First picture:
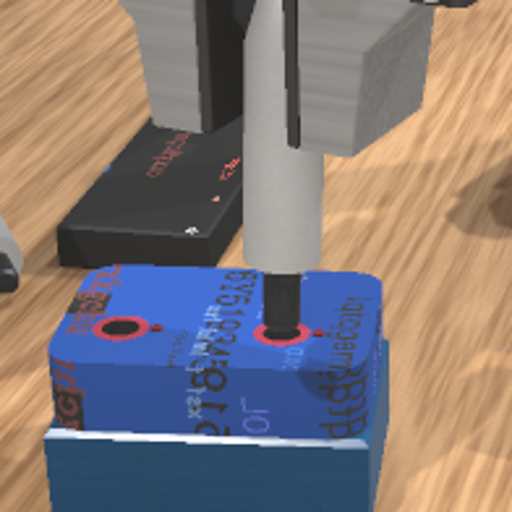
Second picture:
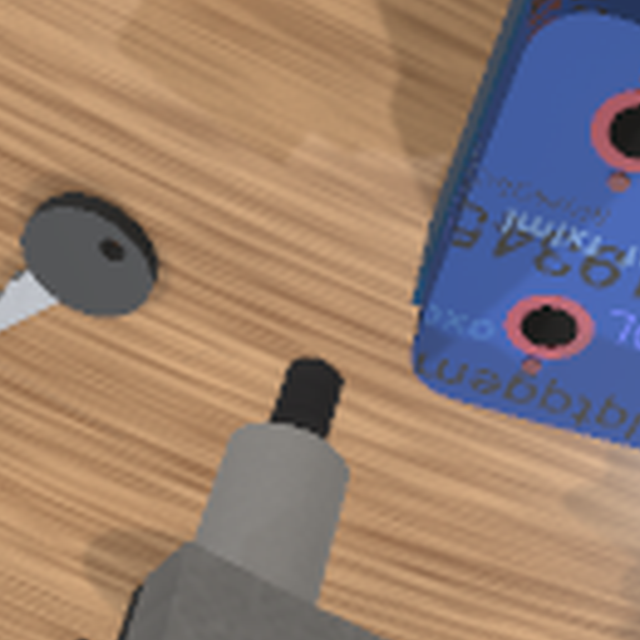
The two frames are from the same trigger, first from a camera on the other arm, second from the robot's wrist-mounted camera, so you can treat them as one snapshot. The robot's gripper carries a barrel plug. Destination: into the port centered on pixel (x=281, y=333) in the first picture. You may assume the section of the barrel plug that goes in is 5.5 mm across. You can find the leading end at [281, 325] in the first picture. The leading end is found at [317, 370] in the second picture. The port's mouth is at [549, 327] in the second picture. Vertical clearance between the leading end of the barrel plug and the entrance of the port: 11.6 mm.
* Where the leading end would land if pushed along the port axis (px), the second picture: [341, 288]
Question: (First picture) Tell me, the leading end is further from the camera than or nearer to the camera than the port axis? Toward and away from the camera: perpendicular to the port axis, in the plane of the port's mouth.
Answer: Nearer
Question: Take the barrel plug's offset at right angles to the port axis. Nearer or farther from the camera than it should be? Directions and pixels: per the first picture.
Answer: nearer
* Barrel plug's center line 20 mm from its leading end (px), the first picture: [283, 198]
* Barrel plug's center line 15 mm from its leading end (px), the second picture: [277, 498]
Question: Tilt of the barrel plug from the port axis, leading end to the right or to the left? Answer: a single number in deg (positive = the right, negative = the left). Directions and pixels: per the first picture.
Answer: -3
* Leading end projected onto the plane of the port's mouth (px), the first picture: [283, 396]
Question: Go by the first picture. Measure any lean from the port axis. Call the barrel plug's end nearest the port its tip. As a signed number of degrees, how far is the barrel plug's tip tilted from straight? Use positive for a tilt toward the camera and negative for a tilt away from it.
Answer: -2°
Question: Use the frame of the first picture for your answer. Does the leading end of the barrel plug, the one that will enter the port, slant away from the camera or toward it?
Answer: away
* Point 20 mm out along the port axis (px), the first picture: [277, 215]
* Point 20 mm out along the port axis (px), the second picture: [536, 481]
